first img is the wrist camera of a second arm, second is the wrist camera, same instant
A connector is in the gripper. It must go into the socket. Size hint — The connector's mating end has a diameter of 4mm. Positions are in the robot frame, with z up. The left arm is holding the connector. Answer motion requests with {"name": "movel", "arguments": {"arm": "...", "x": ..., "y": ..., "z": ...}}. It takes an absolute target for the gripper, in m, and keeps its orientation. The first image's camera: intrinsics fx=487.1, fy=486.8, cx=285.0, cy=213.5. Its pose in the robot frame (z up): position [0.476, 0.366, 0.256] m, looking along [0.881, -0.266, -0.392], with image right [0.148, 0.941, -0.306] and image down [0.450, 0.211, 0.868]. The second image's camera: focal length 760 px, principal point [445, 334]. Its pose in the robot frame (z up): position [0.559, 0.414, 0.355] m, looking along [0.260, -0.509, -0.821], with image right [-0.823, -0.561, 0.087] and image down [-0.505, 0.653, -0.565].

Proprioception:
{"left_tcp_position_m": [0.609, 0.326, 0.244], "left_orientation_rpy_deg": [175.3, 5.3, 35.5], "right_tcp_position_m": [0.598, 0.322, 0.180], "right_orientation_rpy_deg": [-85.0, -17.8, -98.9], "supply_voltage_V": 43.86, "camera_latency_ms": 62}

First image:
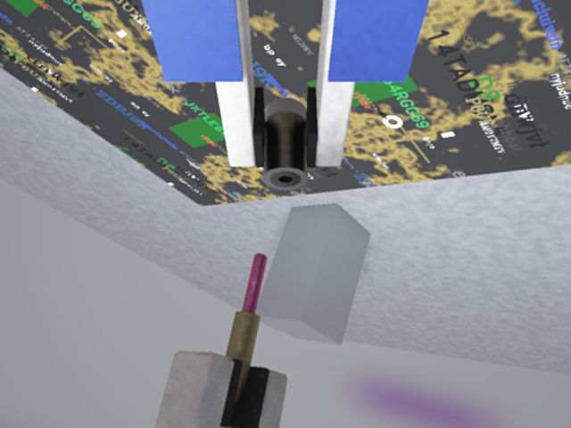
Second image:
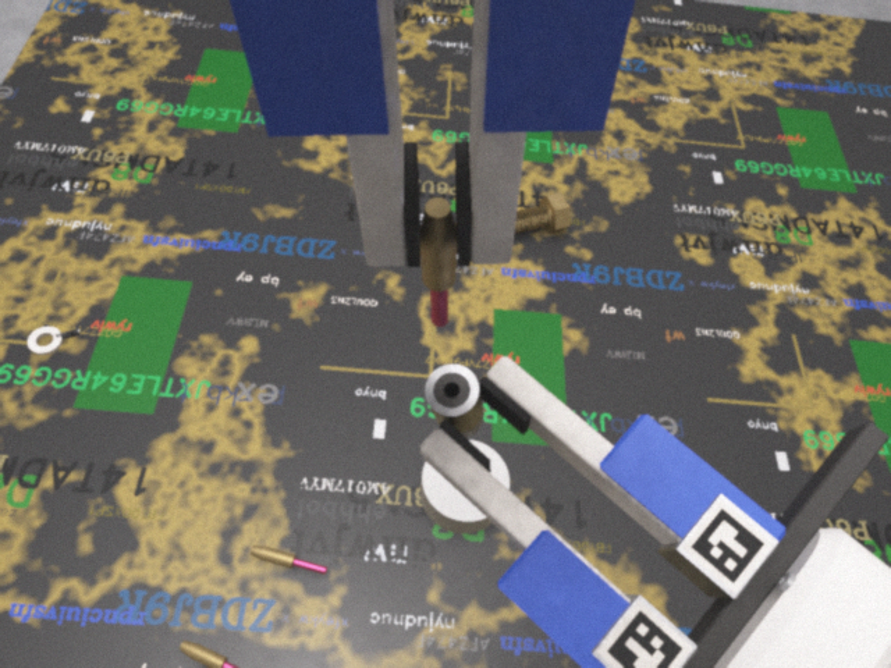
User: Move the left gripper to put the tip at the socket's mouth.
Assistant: {"name": "movel", "arguments": {"arm": "left", "x": 0.602, "y": 0.327, "z": 0.221}}
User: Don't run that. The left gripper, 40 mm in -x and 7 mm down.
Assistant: {"name": "movel", "arguments": {"arm": "left", "x": 0.569, "y": 0.326, "z": 0.237}}
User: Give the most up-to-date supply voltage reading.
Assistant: 43.86 V
